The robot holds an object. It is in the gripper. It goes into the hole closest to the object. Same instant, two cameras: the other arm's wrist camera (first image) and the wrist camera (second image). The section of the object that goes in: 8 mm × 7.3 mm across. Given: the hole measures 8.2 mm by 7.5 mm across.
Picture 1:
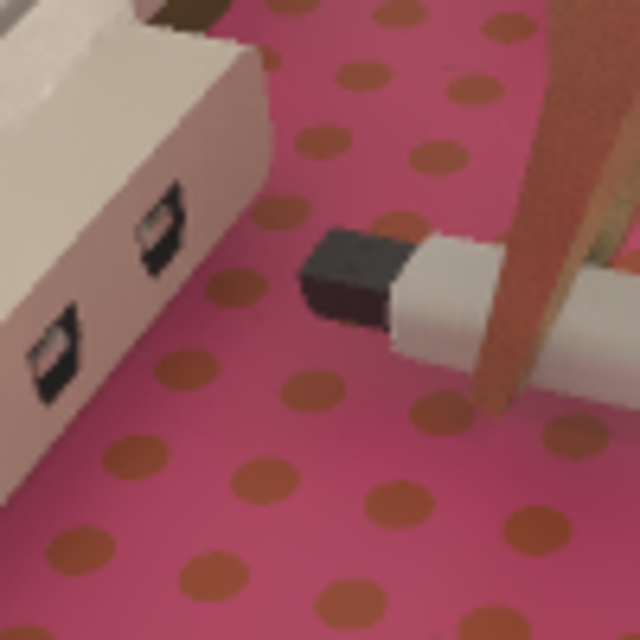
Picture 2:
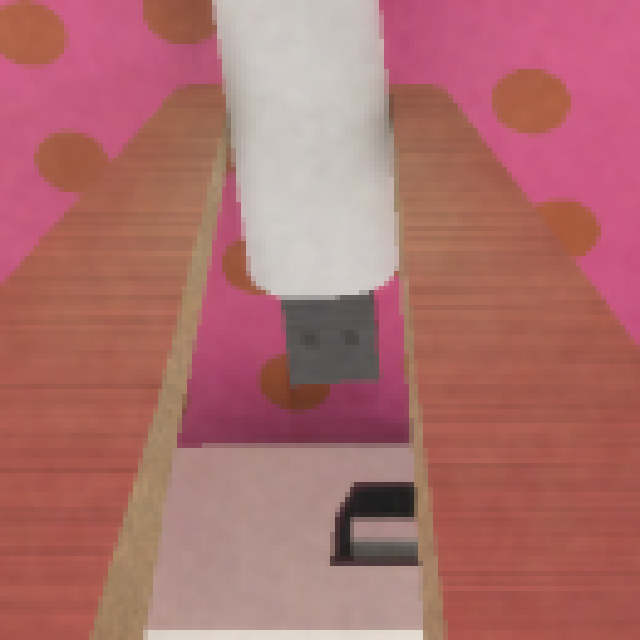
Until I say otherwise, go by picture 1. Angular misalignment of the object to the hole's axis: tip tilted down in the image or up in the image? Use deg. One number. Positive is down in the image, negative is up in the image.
2
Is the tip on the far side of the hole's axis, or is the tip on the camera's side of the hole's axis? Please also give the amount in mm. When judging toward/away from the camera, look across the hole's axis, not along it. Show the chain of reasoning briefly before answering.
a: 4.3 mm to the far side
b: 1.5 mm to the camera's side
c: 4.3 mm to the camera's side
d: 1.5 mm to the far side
Picture 1: tip at x=318, y=274, hole at x=162, y=233
Picture 2: tip at x=336, y=351, hole at x=385, y=523
Let g be the gap along the axis, d the offset away from picture 1's camera, and s the offset downward in picture 1
s ≈ 0.4 mm
In picture 1 it looks 17.4 mm out along the axis: 0.89 g + 0.46 d = 17.4
In picture 2 it looks -2.3 mm across the axis (right is positive): -0.61 d + 0.79 s = -2.3
Solving: g = 17.3 mm, d = 4.3 mm
Answer: a
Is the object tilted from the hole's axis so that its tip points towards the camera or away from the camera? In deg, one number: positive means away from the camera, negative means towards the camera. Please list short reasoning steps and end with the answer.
Tip at x=318, y=274
30 mm back along its center line: x=570, y=327
If it were straight, that would be at x=575, y=337
The difference has a component of 6.4 px towards the camera
At about 2.97 px/mm, that's 6.4 / 2.97 = 2.2 mm
Its rear end leans asin(2.2 / 30) = 4° that way, so its tip points away from the camera
Answer: 4
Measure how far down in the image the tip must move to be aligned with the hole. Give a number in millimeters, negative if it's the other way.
-0.4
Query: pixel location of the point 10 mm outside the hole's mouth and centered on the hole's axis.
x=243, y=252
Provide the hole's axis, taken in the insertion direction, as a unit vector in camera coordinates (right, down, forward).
[-0.89, -0.25, 0.37]
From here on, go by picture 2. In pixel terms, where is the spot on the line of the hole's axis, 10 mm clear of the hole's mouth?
x=374, y=441
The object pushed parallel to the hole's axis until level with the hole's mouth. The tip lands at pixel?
x=356, y=494
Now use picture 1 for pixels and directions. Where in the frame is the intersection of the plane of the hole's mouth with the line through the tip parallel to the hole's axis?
x=179, y=240
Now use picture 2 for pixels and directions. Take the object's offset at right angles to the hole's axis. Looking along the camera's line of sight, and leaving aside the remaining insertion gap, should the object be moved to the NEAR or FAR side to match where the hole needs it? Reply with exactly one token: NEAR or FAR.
NEAR
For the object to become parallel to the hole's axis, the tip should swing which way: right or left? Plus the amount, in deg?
Right, 1 degree
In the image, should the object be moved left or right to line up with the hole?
Right
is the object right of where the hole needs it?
no
